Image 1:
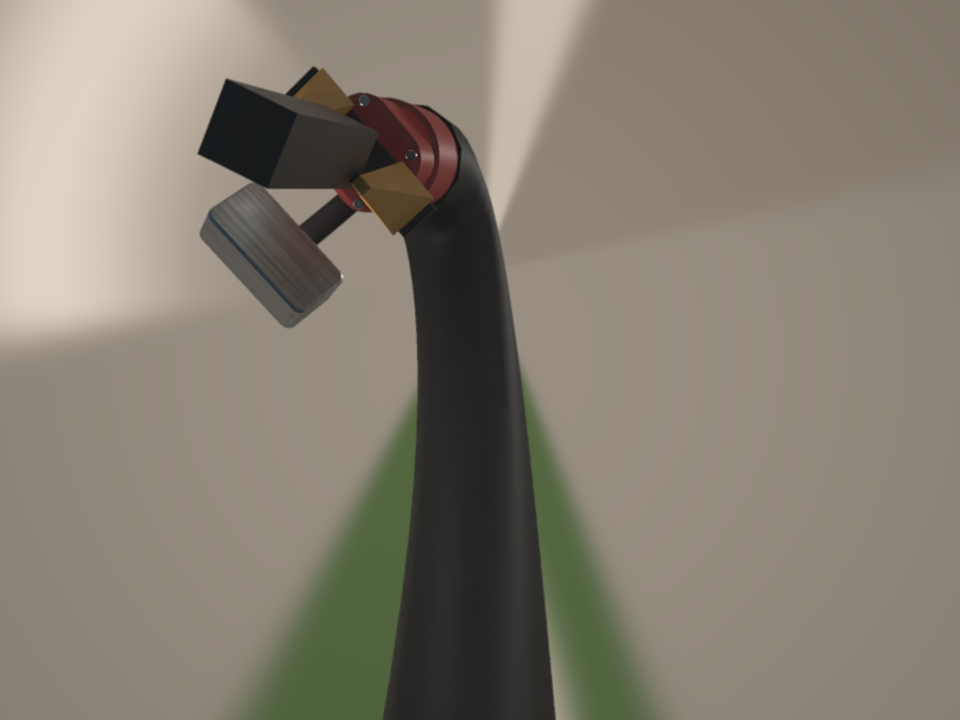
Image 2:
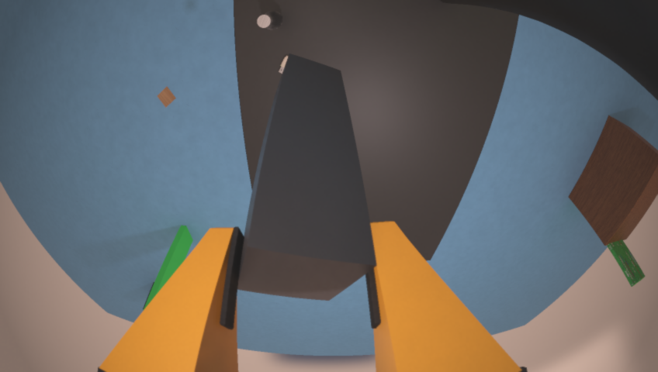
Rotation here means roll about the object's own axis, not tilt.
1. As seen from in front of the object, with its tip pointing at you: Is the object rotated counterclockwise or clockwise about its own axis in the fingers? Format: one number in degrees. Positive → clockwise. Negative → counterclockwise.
-23
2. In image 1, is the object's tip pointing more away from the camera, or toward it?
Toward
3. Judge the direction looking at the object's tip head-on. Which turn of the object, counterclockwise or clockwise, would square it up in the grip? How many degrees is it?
Clockwise, 23°
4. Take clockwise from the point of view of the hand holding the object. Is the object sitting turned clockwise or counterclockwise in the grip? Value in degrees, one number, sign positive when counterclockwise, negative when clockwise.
-23
